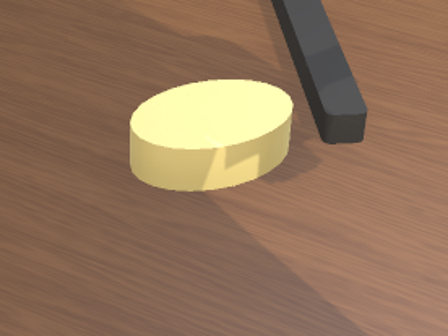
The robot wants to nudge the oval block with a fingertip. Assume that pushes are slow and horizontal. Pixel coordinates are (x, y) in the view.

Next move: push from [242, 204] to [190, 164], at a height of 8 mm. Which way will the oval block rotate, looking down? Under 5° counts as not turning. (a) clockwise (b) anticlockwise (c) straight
a

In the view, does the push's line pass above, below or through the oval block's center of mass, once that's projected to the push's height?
Below it

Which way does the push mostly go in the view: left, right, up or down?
left
